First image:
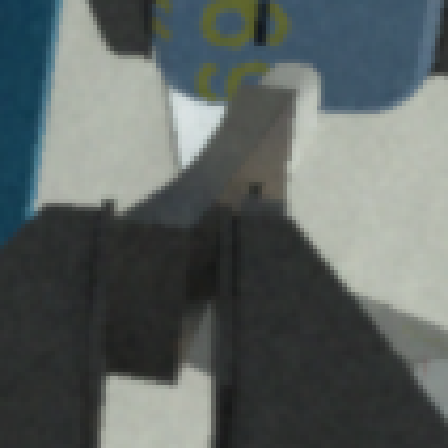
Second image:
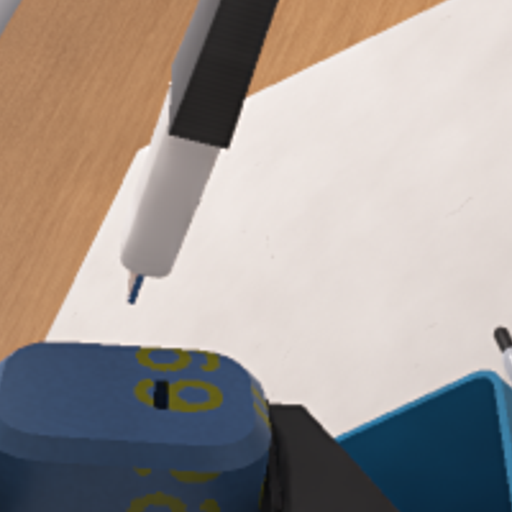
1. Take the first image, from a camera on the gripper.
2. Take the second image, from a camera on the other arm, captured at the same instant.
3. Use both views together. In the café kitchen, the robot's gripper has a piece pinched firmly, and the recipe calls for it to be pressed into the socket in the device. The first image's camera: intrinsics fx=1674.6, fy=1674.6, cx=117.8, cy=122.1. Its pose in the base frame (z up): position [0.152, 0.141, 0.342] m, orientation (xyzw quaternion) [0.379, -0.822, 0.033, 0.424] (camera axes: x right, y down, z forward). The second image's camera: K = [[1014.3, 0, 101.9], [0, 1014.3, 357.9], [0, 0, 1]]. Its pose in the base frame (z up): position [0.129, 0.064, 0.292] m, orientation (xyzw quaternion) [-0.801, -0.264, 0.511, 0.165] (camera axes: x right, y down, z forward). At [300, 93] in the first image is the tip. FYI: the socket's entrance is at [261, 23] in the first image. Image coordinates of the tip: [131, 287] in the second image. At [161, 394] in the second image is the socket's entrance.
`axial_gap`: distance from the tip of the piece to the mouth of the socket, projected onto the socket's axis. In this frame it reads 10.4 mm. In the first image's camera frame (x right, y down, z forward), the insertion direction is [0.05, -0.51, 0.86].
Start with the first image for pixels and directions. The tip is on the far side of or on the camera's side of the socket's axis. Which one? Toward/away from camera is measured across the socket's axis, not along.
far side
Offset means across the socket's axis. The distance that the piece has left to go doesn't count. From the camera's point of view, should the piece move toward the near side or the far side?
Toward the near side.
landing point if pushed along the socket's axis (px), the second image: [125, 382]
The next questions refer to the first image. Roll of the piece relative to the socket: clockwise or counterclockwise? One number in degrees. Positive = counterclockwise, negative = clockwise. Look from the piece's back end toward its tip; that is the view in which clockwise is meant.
+1
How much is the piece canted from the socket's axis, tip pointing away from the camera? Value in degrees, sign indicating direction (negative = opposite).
+19
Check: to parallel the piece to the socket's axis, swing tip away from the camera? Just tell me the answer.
no
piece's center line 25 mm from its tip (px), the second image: [217, 57]
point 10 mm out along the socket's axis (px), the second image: [169, 302]
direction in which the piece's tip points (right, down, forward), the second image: [-0.24, 0.64, 0.73]
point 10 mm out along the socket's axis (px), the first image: [263, 72]
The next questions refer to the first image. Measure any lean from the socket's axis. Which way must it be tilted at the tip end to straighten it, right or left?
left
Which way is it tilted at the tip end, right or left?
right
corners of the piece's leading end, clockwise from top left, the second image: [129, 269], [137, 271], [134, 305], [126, 303]
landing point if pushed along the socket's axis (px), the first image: [296, 41]
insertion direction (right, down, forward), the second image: [-0.04, 0.86, 0.51]
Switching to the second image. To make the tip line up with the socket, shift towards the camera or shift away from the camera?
towards
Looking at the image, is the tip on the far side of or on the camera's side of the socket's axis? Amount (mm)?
far side, 1.7 mm
